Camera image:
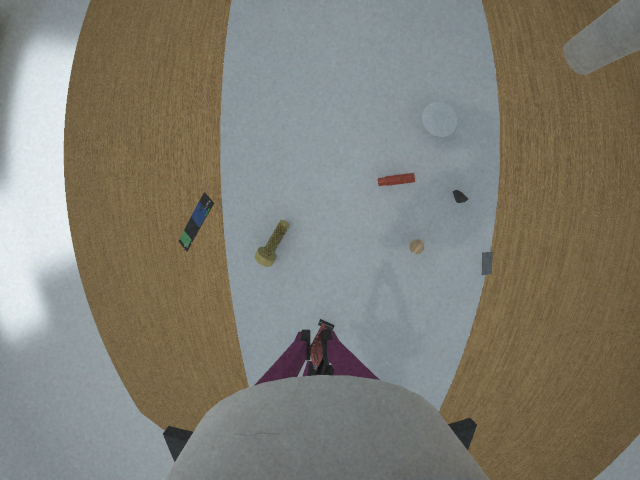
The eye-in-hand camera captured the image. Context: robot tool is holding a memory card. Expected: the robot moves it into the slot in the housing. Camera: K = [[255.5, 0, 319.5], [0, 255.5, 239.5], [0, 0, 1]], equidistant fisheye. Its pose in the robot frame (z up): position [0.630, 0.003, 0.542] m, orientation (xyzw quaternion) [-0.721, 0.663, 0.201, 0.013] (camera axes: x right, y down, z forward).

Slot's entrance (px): (322, 360)
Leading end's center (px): (321, 357)
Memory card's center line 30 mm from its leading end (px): (317, 337)
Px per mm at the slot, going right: 1.2
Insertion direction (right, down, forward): [0.02, 0.81, 0.58]
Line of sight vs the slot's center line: 27.5°
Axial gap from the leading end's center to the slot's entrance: 0.0090 m
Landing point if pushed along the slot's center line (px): (321, 362)
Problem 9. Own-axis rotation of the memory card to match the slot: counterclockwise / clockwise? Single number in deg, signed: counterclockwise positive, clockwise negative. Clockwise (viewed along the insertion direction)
9.5
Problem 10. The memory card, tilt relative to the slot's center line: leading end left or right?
Right
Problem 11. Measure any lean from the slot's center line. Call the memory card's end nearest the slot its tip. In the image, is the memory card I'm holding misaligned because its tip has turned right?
Yes
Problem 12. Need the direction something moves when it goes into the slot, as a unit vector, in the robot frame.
[-0.94, 0.05, -0.34]
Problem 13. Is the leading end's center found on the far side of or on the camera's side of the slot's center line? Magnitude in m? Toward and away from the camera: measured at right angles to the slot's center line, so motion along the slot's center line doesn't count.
Camera's side, 0.0020 m
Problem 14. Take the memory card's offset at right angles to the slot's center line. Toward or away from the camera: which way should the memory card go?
Away from the camera
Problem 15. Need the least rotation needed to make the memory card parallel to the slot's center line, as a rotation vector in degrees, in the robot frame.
[2, 0, -4]
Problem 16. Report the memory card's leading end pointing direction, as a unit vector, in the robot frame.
[-0.94, -0.03, -0.33]
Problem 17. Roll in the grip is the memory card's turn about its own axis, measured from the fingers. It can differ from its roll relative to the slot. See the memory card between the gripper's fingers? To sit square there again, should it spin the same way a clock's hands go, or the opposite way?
It should spin the opposite way to a clock's hands, by 24.9°.
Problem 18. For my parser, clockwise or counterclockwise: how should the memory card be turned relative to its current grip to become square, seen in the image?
counterclockwise
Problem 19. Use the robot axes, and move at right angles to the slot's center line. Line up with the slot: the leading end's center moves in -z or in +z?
-z
